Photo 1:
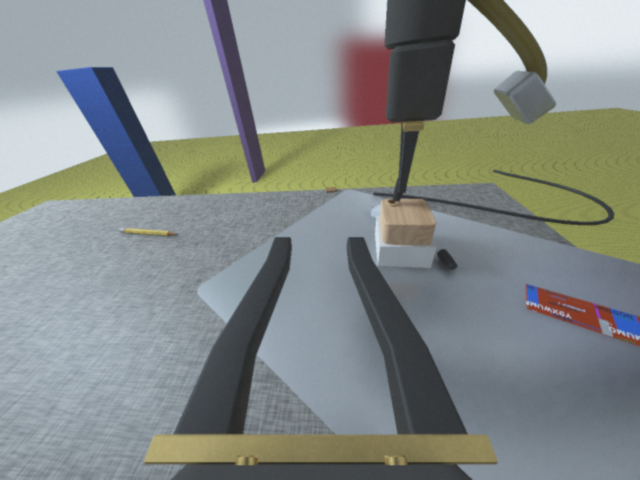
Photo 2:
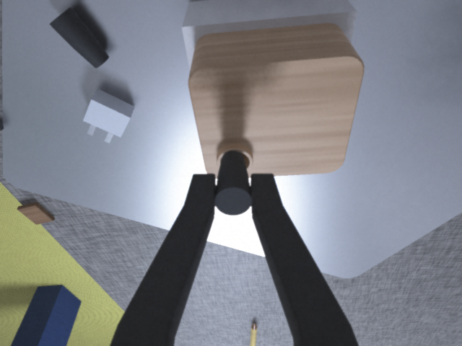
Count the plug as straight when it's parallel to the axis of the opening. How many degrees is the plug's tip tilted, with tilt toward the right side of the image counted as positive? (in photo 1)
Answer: -9°
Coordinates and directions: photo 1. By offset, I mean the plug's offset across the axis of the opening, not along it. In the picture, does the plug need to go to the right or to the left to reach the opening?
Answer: It needs to go to the left.
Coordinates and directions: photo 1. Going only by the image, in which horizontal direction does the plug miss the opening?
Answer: Rightward
